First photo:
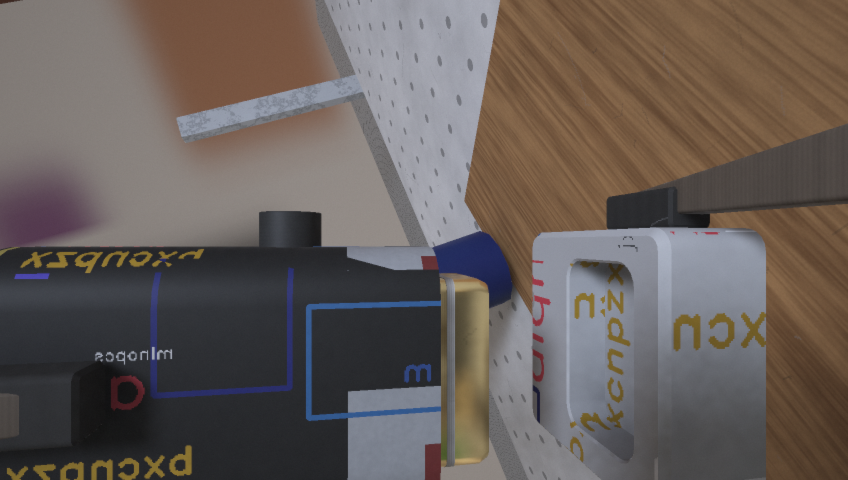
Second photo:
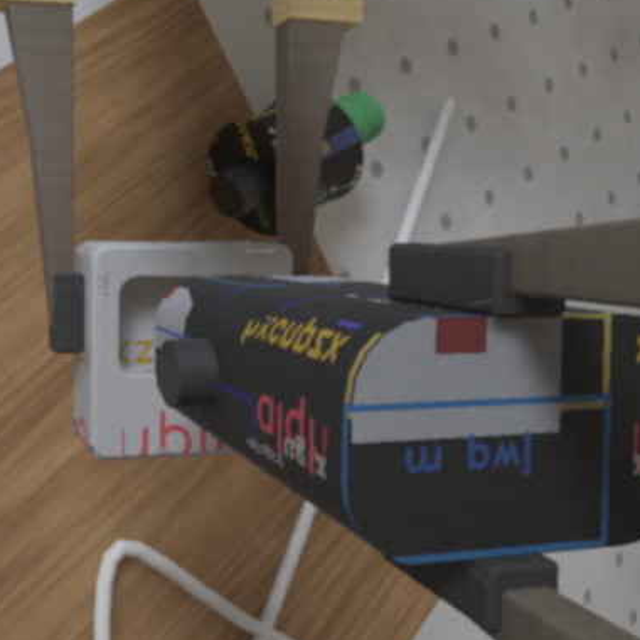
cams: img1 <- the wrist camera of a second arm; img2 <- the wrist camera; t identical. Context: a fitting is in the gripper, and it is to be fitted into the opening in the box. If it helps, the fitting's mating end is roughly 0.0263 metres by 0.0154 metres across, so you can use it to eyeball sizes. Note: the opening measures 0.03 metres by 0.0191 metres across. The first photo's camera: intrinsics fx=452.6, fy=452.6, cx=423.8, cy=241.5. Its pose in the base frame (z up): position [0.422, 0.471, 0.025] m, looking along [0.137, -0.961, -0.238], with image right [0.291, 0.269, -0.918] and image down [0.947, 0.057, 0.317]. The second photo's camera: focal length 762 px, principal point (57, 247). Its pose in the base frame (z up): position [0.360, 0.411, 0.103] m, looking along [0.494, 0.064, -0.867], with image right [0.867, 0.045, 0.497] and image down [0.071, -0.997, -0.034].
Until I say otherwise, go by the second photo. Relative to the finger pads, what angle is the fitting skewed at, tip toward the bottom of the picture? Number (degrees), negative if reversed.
0
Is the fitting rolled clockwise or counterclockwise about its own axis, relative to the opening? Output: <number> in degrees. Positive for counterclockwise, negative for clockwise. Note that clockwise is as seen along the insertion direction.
0
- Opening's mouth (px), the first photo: (595, 352)
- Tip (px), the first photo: (473, 359)
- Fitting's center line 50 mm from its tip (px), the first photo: (120, 377)
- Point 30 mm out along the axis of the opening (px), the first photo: (419, 360)
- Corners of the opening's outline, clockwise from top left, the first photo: (567, 259), (632, 265), (632, 470), (567, 419)
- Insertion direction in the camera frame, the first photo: [0.98, 0.00, 0.19]
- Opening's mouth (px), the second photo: (193, 325)
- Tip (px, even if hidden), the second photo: (240, 337)
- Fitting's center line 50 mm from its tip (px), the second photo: (447, 408)
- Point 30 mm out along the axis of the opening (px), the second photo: (263, 350)
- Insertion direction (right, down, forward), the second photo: [-0.20, -0.03, 0.98]
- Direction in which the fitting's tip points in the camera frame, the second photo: [-0.20, -0.03, 0.98]
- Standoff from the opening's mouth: 21.5 mm
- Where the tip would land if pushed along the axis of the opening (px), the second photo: (193, 321)
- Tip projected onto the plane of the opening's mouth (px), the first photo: (598, 353)
